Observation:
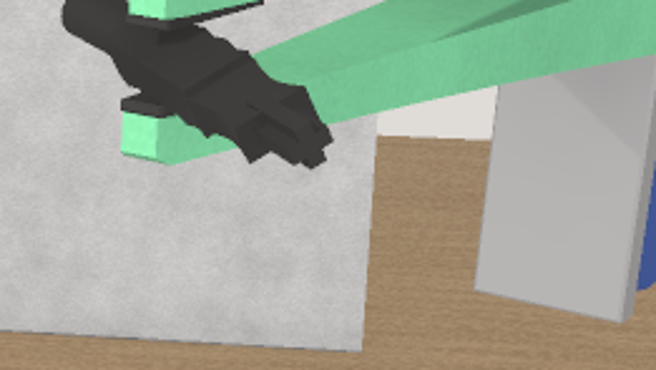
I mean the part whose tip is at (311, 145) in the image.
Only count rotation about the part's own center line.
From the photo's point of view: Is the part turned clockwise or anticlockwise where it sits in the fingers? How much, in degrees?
anticlockwise, 30 degrees
